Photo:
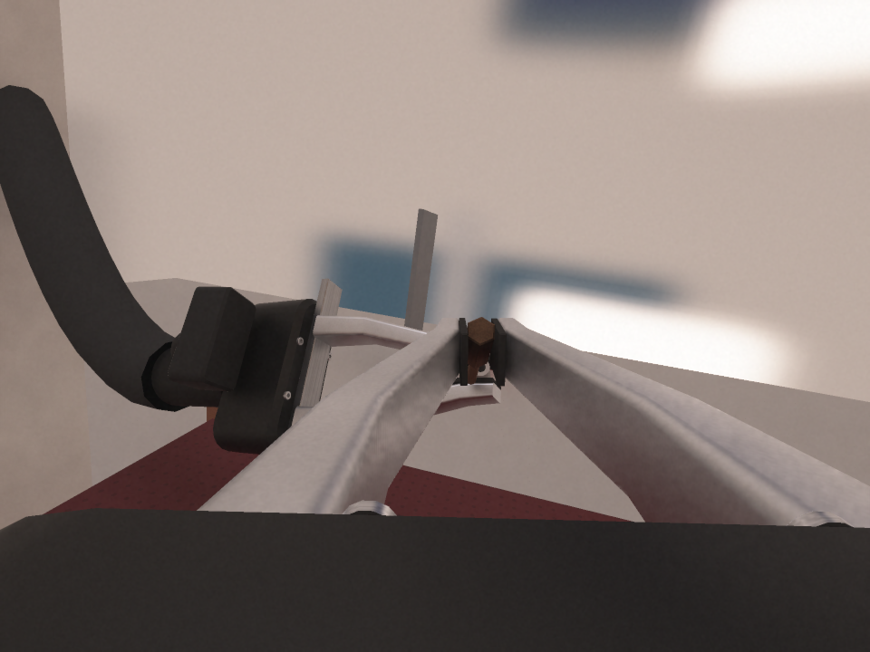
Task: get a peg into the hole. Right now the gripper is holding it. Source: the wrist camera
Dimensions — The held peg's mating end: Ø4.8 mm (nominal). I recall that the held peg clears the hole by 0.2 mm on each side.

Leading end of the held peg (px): (471, 379)
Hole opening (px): (480, 367)
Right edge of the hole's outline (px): (485, 366)
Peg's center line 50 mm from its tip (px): (477, 345)
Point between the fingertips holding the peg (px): (477, 340)
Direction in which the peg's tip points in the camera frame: [0.04, 0.38, 0.92]
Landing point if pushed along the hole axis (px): (471, 380)
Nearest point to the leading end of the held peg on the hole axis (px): (480, 366)
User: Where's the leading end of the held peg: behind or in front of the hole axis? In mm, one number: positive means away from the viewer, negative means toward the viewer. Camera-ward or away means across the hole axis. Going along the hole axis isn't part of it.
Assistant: -5.6
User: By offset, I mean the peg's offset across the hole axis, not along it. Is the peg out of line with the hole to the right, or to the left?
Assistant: left
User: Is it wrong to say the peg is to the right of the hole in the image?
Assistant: Yes
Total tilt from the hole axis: 6.9°
